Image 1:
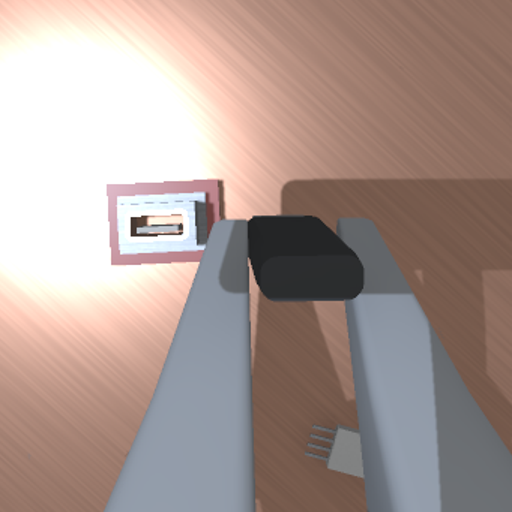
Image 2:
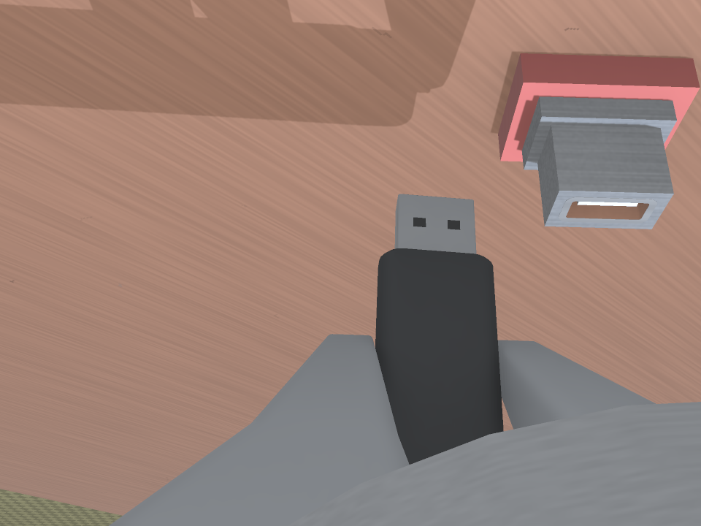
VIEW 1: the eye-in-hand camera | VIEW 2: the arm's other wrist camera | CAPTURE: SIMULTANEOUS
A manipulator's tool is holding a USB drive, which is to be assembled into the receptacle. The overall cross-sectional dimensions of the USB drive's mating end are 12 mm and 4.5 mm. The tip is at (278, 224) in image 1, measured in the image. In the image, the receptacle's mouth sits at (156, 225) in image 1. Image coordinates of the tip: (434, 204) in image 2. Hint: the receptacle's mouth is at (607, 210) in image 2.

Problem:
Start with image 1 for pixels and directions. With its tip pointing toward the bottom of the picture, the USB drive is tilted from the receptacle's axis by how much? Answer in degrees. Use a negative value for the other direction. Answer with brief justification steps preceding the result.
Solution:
Tip at (278, 224)
50 mm back along its center line: (309, 274)
If it were straight, that would be at (298, 238)
The difference has a component of 36.3 px toward the bottom of the picture
At about 6.23 px/mm, that's 36.3 / 6.23 = 5.8 mm
Its tail end leans asin(5.8 / 50) = 7° that way, so its tip points toward the top of the picture
Final answer: -7

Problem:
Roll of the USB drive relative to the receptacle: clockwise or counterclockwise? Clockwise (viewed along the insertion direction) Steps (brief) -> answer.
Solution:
Across its tip, its midline runs from (252, 225) to (304, 224)
Matched to the receptacle, that would run from (252, 226) to (304, 223)
So it's rolled about 2° clockwise
Final answer: clockwise

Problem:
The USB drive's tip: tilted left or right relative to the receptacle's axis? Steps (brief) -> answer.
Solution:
Tip at (278, 224)
50 mm back along its center line: (309, 274)
If it were straight, that would be at (298, 238)
The difference has a component of 12.1 px right
At about 6.27 px/mm, that's 12.1 / 6.27 = 1.9 mm
Its tail end leans asin(1.9 / 50) = 2° that way, so its tip points left
Final answer: left
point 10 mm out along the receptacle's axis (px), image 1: (151, 227)
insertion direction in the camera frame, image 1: [0.01, -0.05, 1.00]
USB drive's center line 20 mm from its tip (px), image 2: (435, 309)
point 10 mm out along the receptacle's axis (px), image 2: (615, 264)
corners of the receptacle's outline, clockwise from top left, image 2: (572, 201), (650, 203), (640, 219), (565, 217)
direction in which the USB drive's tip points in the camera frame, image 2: [0.05, -0.81, 0.59]
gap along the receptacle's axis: 0.6 mm
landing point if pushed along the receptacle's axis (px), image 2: (434, 201)
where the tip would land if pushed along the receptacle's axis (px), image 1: (278, 224)

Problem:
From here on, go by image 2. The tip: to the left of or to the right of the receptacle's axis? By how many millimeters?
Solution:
27.0 mm left
